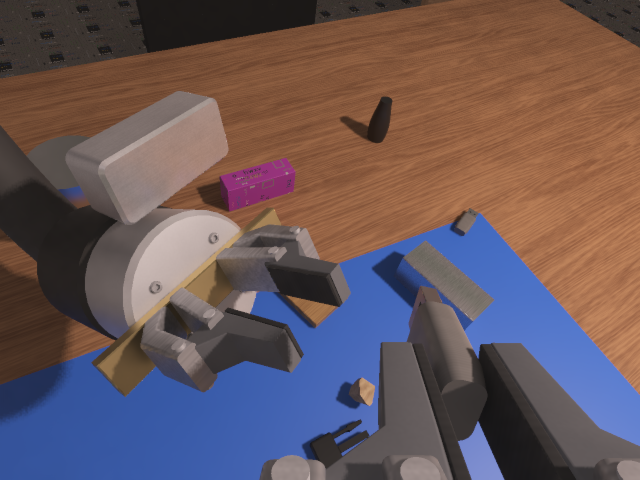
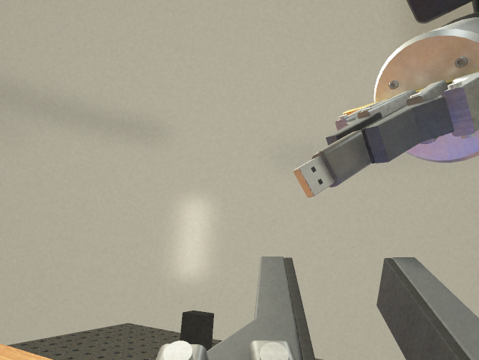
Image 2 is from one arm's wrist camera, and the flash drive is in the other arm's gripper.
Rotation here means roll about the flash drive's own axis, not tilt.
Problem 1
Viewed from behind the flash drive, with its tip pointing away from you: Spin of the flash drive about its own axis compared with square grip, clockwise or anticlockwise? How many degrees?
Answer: 12.6 deg clockwise
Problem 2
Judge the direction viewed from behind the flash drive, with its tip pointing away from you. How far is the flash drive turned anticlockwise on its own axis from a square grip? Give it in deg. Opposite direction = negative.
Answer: -12.6
